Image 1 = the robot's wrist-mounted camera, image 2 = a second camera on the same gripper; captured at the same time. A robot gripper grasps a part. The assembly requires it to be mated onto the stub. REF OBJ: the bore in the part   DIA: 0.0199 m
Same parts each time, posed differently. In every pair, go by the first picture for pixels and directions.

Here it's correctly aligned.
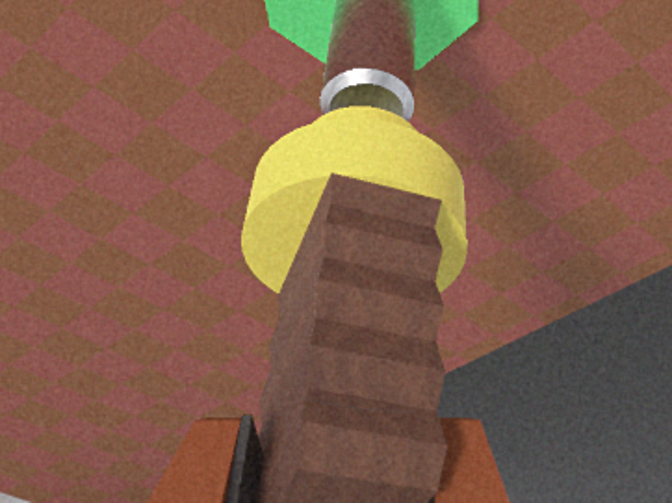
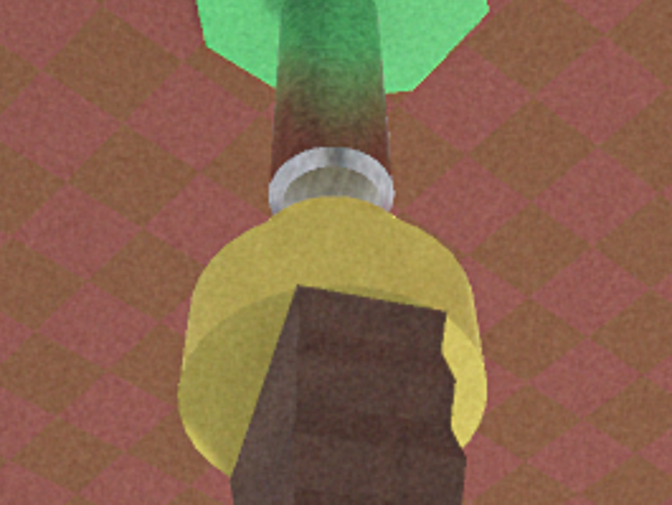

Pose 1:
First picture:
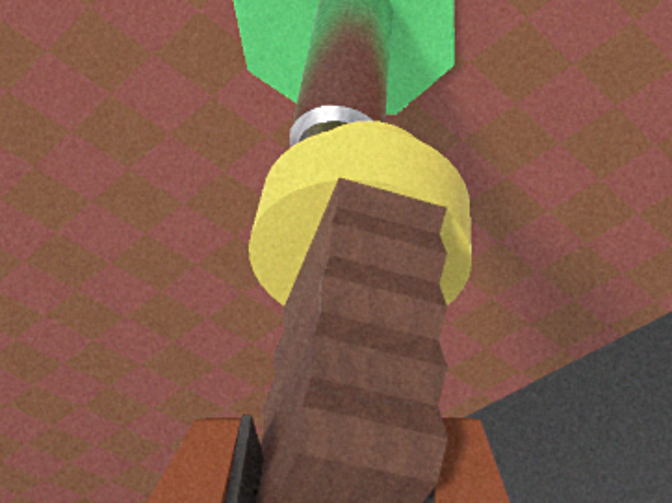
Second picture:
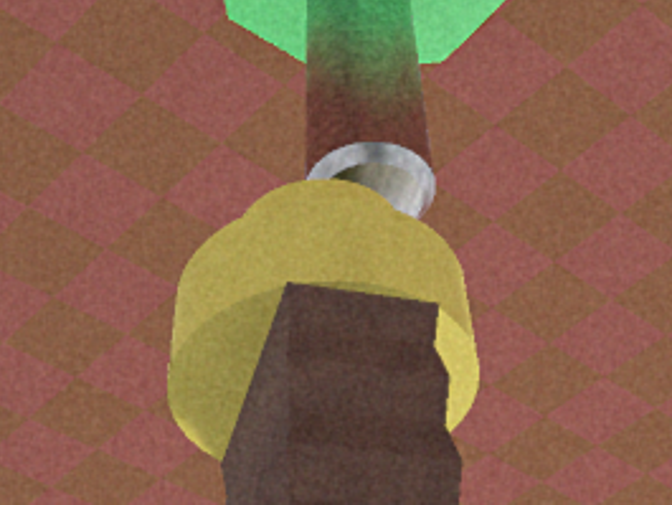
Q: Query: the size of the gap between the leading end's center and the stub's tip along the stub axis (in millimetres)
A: 5.5

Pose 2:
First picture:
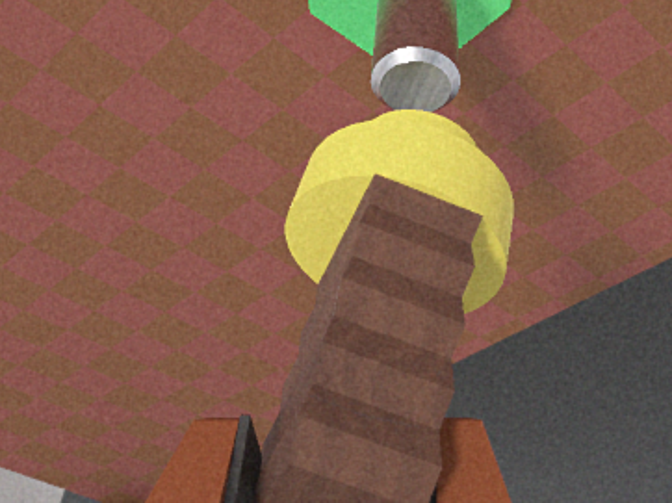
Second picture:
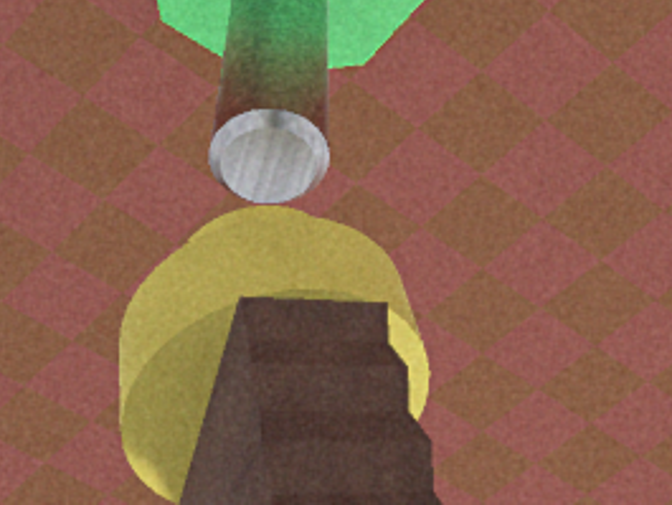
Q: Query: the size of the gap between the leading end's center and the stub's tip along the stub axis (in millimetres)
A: 20.2

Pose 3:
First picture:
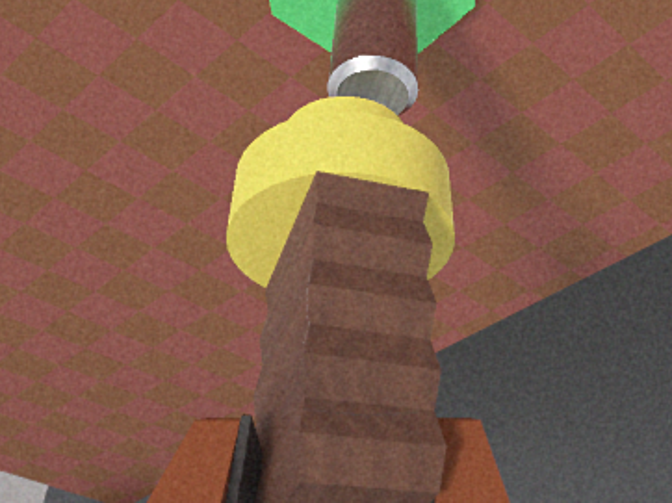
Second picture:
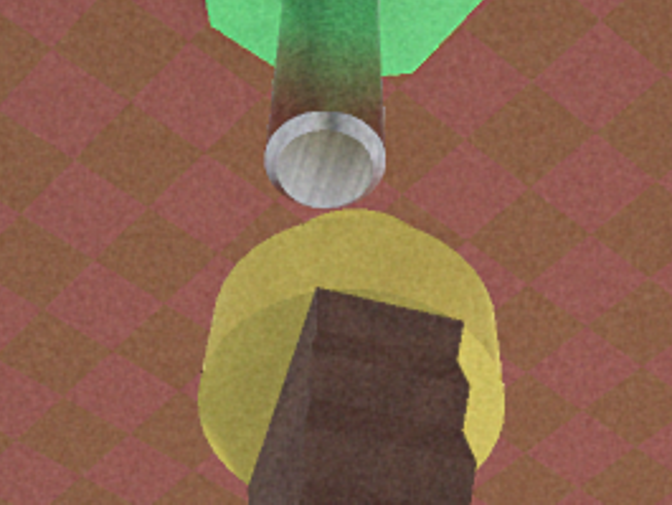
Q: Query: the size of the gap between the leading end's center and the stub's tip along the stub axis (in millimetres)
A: 16.9

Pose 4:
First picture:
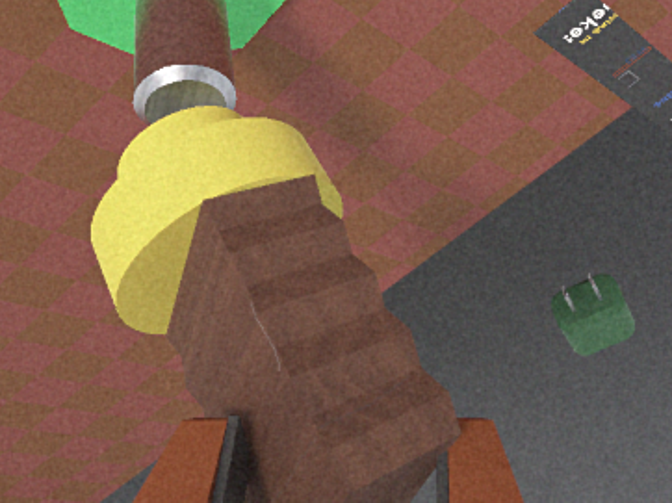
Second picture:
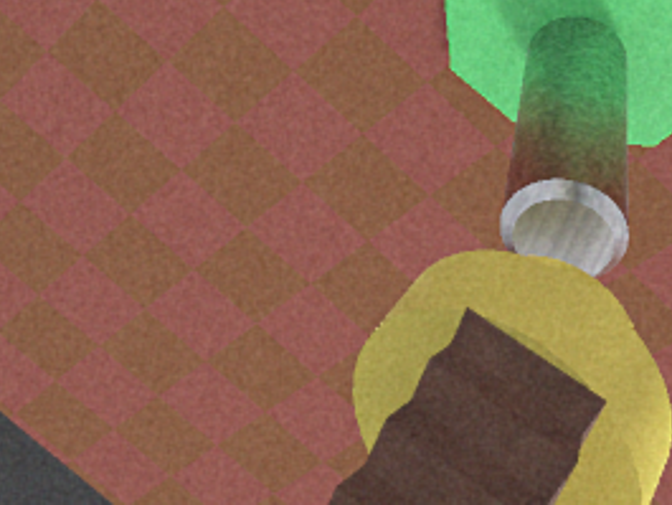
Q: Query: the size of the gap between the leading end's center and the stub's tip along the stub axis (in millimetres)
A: 14.3
